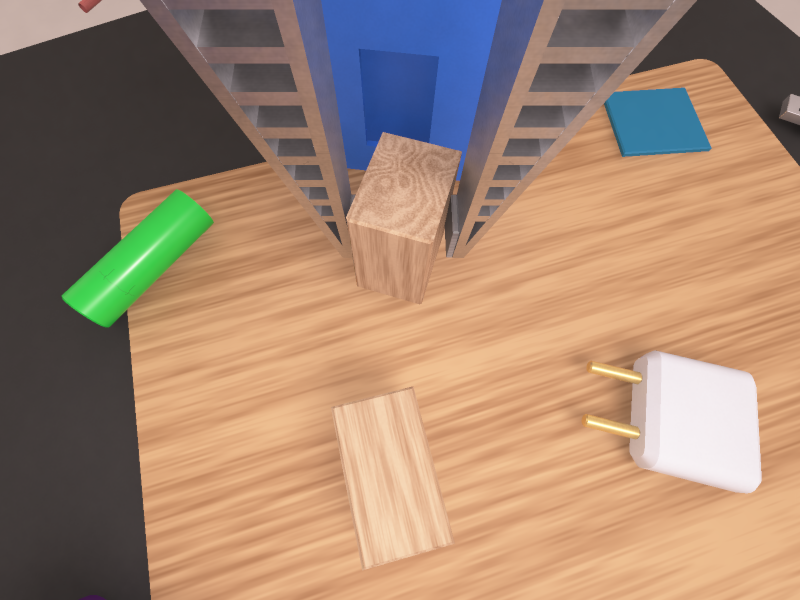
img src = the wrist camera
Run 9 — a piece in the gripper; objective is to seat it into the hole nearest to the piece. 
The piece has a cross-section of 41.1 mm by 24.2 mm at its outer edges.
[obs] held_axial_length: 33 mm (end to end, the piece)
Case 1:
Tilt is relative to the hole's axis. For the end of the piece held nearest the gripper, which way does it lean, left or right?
left
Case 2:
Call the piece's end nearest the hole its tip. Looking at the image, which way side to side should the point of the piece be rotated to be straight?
Left
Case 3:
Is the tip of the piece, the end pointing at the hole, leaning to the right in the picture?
Yes
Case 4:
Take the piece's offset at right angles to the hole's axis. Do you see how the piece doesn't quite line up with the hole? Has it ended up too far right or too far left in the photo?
It's ended up too far right.
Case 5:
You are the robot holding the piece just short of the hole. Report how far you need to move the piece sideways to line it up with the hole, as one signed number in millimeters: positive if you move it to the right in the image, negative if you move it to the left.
-11.0 mm
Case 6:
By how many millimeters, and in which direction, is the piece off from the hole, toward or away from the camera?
4.1 mm away from the camera
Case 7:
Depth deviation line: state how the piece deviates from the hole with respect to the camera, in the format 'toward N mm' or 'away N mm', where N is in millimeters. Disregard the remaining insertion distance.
away 4.1 mm
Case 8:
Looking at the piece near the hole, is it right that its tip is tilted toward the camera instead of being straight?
No
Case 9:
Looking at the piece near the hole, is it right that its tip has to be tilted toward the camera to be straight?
Yes
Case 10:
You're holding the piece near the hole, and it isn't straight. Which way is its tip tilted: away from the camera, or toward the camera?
away
